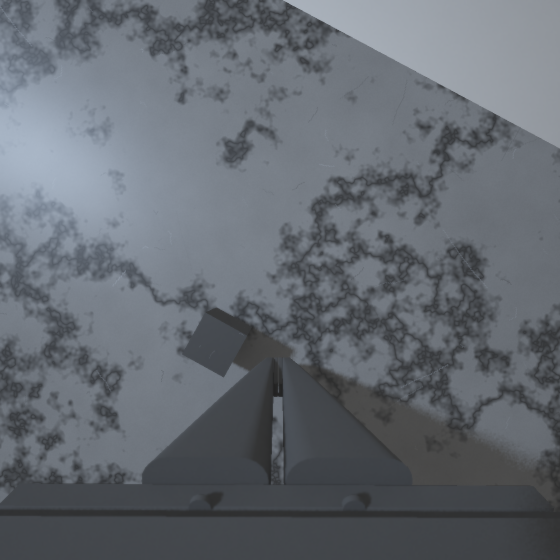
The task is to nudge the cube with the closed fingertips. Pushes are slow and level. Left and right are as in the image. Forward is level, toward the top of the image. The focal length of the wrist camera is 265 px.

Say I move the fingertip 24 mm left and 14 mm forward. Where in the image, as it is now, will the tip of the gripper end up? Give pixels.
(231, 335)

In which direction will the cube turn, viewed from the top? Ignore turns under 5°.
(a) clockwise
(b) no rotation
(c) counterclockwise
c
